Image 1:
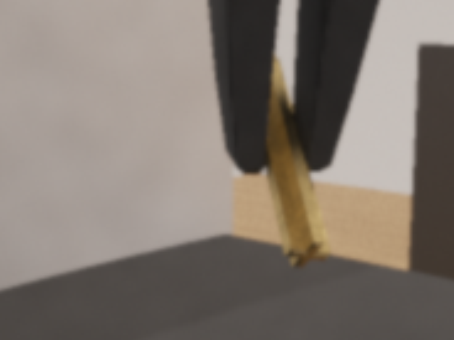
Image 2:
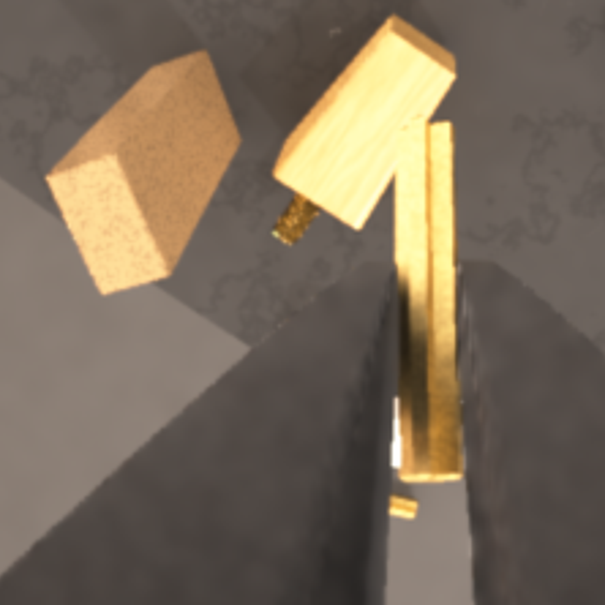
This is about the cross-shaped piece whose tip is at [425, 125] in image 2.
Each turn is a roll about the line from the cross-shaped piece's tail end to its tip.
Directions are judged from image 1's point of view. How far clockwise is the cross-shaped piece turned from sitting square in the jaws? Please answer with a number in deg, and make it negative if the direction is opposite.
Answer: +17
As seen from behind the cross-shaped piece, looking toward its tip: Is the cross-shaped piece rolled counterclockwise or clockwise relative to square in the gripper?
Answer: counterclockwise
